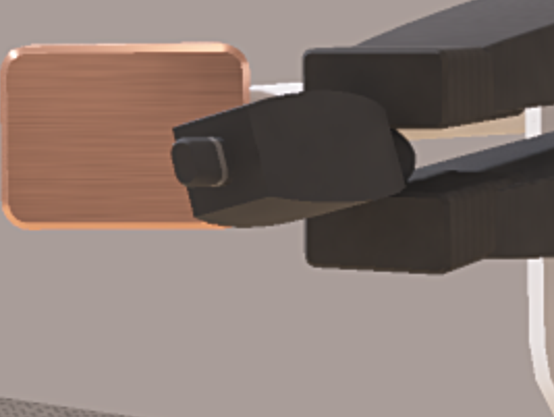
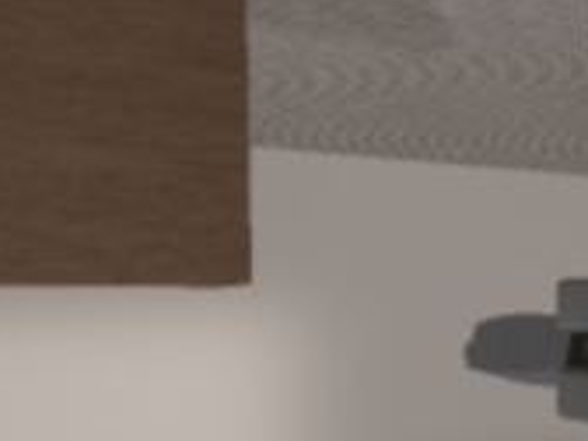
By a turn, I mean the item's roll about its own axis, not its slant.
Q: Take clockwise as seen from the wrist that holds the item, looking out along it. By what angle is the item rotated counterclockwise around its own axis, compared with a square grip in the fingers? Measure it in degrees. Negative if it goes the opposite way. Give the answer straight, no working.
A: -16
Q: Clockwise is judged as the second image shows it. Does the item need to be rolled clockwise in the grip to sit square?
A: No
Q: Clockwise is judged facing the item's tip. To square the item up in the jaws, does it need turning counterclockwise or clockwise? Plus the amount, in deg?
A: 16° clockwise
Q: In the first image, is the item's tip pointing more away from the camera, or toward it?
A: Toward
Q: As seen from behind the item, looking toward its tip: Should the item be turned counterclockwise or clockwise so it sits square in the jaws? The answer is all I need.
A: Counterclockwise
